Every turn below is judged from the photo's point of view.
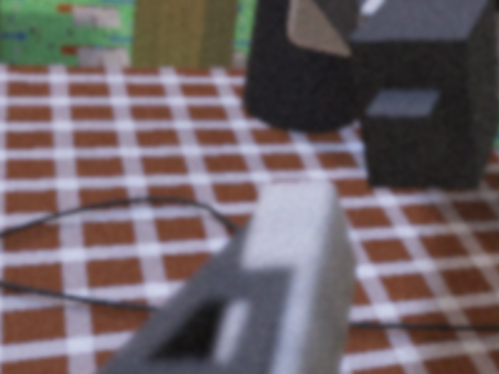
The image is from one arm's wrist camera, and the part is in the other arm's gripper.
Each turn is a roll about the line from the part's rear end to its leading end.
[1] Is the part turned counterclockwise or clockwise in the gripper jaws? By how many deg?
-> 15 degrees counterclockwise

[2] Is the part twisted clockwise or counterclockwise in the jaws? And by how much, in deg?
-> 15 degrees counterclockwise
